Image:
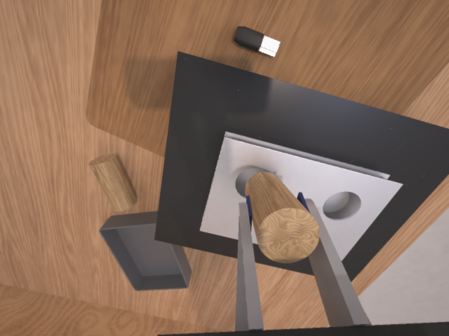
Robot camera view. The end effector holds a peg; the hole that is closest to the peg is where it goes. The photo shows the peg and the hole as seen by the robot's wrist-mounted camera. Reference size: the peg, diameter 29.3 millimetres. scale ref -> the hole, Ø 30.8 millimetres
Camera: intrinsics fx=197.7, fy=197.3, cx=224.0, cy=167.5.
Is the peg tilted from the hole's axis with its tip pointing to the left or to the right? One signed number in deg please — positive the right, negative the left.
-5
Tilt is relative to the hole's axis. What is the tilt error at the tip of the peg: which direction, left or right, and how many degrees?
Left, 5°
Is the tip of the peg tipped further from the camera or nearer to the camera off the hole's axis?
further
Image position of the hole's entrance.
(253, 184)
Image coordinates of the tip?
(263, 189)
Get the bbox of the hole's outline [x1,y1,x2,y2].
[235, 168, 272, 199]
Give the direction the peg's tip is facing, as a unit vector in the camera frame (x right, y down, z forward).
[0.01, -0.24, 0.97]
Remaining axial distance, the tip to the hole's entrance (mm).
9.0 mm
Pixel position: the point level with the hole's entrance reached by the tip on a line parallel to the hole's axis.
(262, 183)
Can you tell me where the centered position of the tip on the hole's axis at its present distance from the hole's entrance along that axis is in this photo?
(254, 190)
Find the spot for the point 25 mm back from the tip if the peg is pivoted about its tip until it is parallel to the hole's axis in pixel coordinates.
(268, 210)
